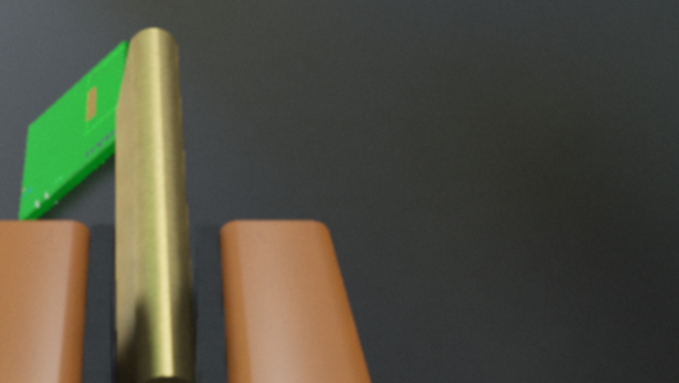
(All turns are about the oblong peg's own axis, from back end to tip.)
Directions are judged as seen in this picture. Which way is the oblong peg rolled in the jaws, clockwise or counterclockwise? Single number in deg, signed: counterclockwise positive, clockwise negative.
-10

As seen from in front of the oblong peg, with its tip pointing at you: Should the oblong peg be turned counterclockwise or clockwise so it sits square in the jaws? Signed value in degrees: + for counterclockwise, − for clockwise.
-10
